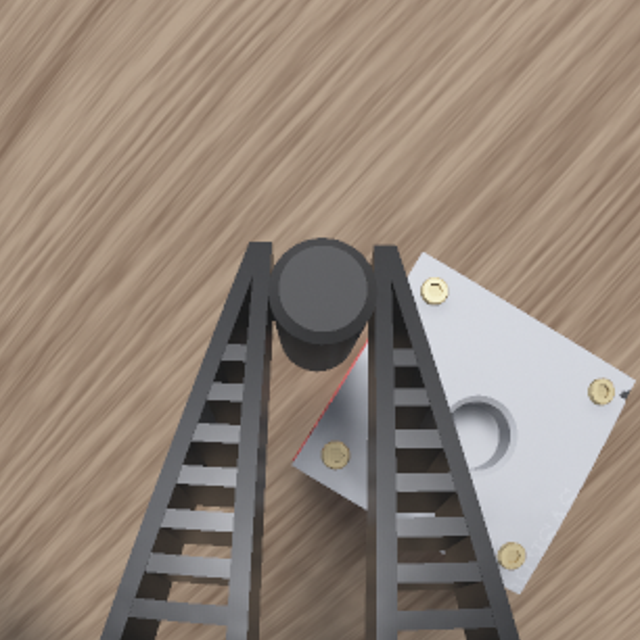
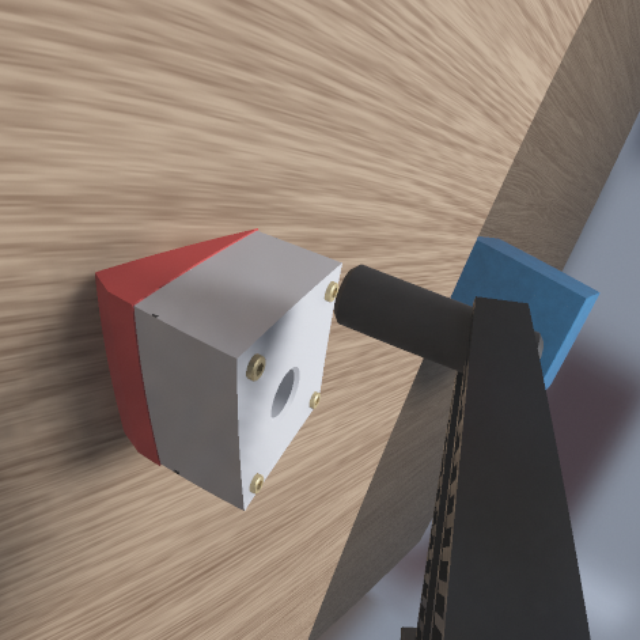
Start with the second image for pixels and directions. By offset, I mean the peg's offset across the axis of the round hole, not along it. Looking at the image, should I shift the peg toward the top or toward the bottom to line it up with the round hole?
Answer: Shift it toward the bottom of the image.
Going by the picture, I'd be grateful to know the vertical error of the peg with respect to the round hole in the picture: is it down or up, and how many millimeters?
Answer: Up, 25.0 mm
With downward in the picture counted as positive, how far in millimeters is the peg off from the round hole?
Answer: -25.0 mm
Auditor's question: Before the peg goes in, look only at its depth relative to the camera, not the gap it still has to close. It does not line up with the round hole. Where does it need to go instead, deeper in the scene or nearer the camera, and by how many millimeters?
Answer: Deeper in the scene, 21.8 mm
